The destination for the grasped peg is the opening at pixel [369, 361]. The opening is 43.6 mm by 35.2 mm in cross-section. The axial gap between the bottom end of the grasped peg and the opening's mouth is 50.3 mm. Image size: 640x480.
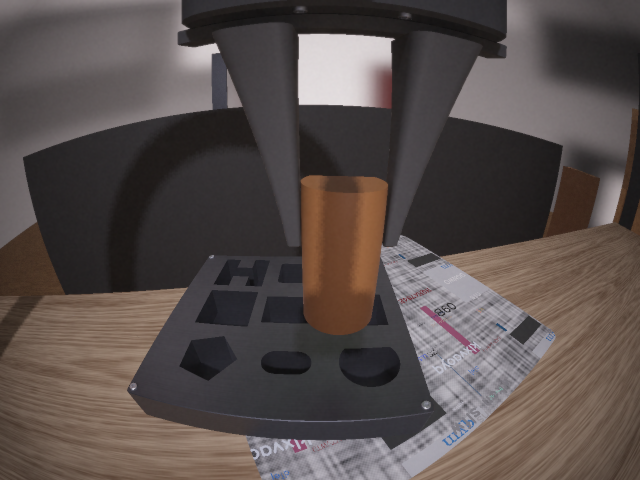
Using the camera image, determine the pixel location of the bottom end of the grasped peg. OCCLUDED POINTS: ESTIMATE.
(337, 310)
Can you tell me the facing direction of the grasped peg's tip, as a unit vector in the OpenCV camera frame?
[-0.01, 0.90, 0.43]
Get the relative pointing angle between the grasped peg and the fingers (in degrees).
8.4°
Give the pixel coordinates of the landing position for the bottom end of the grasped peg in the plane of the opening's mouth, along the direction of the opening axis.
(334, 364)
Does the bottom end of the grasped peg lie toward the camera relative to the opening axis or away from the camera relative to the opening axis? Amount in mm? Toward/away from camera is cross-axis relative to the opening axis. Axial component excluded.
toward, 6 mm
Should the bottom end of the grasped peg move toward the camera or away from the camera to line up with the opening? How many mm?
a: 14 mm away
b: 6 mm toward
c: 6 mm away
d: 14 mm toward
c
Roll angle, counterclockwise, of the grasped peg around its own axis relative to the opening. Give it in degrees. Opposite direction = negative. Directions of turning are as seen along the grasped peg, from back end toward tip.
0.0
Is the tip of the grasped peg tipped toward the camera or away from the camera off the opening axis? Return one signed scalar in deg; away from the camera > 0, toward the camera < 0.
-0.2
